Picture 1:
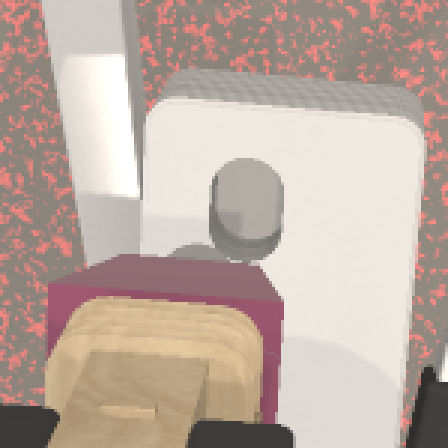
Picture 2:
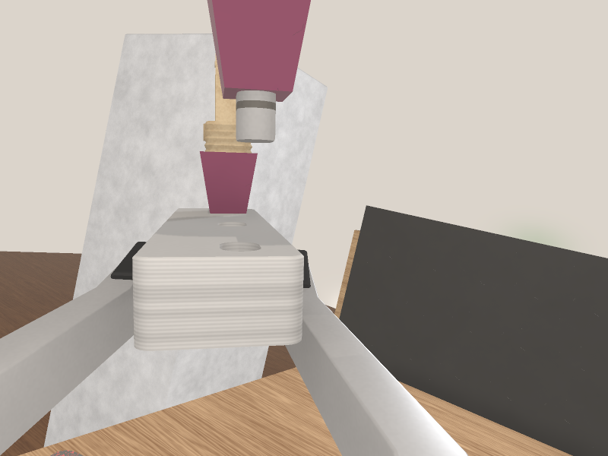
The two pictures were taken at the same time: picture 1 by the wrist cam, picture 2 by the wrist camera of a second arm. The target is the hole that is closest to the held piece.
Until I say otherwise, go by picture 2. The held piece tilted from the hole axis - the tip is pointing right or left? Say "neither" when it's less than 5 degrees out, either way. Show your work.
Tip at (255, 141)
20 mm back along its center line: (256, 35)
If it were straight, that would be at (256, 35)
The difference has a component of 0.1 px left
At about 5.24 px/mm, that's 0.1 / 5.24 = 0.0 mm
Its back end leans asin(0.0 / 20) = 0° that way
Answer: neither
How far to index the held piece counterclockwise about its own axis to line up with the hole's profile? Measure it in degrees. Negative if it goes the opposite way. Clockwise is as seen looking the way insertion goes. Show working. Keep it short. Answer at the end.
Across its tip, its midline runs from (237, 140) to (272, 141)
Matched to the hole, that would run from (237, 140) to (272, 141)
So it's rolled about 0°
Answer: 0
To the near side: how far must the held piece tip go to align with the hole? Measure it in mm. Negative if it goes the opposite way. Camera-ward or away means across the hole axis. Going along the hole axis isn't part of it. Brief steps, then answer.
Picture 2: tip at (255, 141), hole at (240, 246)
Picture 1: tip at (197, 296), hole at (246, 210)
Let g be the gap along the axis, d the offset away from picture 2's camera, and s the offset to the right in picture 2
s ≈ 2.7 mm
In picture 2 it looks 20.8 mm out along the axis: 0.99 g + 0.16 d = 20.8
In picture 1 it looks 9.4 mm out along the axis: 0.28 g + 0.95 d + 0.13 s = 9.4
Solving: g = 20.4 mm, d = 3.5 mm
Answer: 3.5
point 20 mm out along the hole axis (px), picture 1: (230, 266)
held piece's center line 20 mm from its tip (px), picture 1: (174, 369)
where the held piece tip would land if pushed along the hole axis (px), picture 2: (253, 243)
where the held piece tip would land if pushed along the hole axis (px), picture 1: (217, 237)
